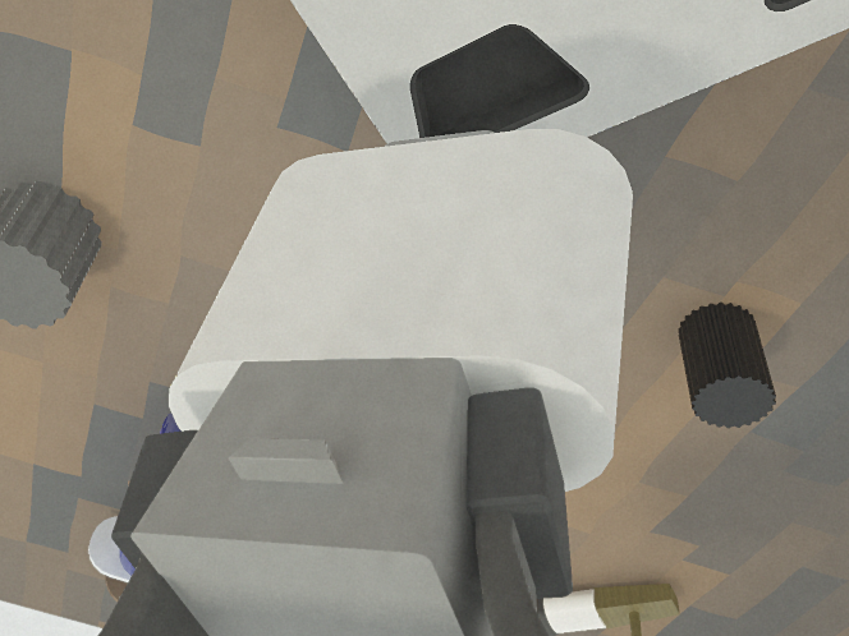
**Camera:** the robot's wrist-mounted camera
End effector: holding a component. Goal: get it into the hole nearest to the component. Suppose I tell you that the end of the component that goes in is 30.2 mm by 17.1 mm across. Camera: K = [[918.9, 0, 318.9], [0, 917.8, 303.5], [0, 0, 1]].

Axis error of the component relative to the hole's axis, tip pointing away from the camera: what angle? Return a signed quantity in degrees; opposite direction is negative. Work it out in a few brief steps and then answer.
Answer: If it were straight, the component would be seen about 35° from end-on
It's seen about 38° from end-on
Its tail end leans 38 - 35 = 3° farther from the camera, so its tip points closer to the camera
Answer: -3

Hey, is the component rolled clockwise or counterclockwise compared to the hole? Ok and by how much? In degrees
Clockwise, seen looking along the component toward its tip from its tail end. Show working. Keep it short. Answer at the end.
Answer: Across its tip, its midline runs from (369, 185) to (536, 168)
Matched to the hole, that would run from (377, 202) to (529, 149)
So it's rolled about 15° clockwise
Answer: 15 degrees clockwise

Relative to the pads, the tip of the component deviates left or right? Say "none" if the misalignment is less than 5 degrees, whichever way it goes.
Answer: right

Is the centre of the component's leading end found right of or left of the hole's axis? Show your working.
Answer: Tip at (449, 177), hole at (485, 91)
Gap along the axis ≈ 21.3 mm
Pushed straight in, it lands at (455, 109)
Its miss has a component of 29.2 px left
Scale that way ≈ 5.65 px/mm
Offset = 29.2 / 5.65 = 5.2 mm
Answer: left

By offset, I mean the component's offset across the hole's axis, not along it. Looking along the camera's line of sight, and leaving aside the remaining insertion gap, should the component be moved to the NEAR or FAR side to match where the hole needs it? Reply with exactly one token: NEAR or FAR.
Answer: NEAR

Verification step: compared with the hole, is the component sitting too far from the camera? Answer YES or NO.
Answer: YES
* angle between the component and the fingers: 9 degrees
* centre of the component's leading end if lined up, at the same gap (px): (483, 158)
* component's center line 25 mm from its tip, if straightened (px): (441, 277)
